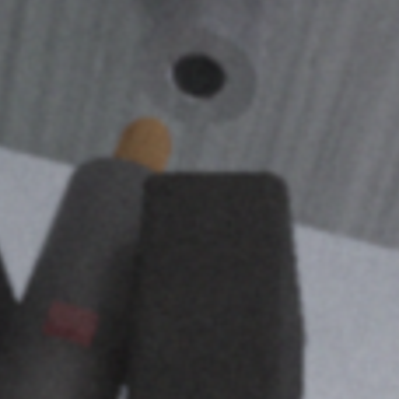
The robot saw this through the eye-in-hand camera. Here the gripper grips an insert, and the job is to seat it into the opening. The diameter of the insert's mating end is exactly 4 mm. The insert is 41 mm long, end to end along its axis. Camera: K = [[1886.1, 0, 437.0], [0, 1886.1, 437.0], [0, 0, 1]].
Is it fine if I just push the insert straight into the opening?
Not yet. Tilt the insert's rear end 4° to the right and 5° toward the viewer, pivoting on its tip. Move the insert 2.5 mm to the right and 1.6 mm toward the viewer. Then push it straight in.
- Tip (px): [151, 129]
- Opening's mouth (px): [197, 77]
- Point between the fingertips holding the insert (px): [84, 260]
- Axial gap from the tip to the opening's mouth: 5.8 mm
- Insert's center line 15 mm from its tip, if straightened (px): [117, 258]
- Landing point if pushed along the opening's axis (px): [162, 84]
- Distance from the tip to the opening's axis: 3.0 mm
